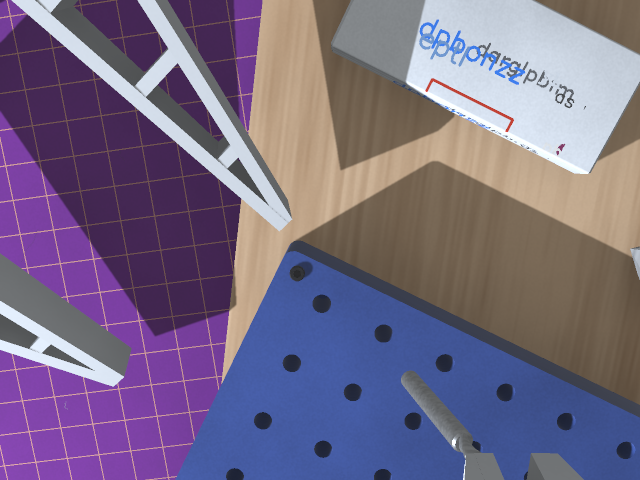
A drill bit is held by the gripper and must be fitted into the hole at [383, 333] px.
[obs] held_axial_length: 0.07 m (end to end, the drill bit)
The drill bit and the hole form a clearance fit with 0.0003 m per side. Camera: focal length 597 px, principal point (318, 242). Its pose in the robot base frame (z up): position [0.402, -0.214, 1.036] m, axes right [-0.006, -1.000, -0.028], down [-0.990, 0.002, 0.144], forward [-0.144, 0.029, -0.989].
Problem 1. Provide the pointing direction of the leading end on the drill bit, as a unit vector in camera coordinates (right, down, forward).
[-0.22, -0.21, 0.95]
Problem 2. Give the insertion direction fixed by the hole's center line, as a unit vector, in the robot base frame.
[0.00, 0.00, -1.00]
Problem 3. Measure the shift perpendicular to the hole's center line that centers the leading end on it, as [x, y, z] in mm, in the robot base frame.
[6.9, 5.2, 0.0]
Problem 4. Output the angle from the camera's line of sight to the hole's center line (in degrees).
17.5°
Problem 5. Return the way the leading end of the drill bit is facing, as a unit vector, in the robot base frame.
[0.08, 0.25, -0.97]
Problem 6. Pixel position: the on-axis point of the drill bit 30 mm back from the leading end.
(460, 439)
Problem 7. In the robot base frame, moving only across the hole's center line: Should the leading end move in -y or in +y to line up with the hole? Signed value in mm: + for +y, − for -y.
5
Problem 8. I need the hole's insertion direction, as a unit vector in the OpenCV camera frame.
[0.03, -0.14, 0.99]
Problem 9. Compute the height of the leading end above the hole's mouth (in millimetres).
16 mm
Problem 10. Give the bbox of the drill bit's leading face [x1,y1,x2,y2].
[402, 371, 415, 384]
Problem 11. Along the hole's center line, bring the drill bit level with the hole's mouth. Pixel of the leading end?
(401, 357)
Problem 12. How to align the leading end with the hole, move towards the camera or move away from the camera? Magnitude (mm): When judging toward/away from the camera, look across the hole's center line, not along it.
Towards, 8 mm
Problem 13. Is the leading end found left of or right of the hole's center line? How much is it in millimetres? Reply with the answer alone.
Right, 3 mm
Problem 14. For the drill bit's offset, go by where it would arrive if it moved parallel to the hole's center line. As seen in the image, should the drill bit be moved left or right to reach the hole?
Left
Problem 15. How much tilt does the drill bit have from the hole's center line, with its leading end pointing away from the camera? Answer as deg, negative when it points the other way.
-8.5
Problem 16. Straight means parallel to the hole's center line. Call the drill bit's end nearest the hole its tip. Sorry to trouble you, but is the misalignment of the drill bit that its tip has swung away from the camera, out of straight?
No
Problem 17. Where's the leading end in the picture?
(408, 378)
